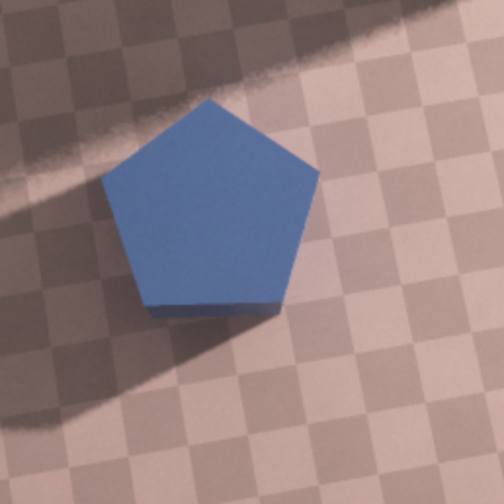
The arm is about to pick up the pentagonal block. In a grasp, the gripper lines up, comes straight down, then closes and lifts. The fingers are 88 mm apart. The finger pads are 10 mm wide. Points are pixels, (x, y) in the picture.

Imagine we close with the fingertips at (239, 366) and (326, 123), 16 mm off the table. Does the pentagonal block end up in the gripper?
Yes
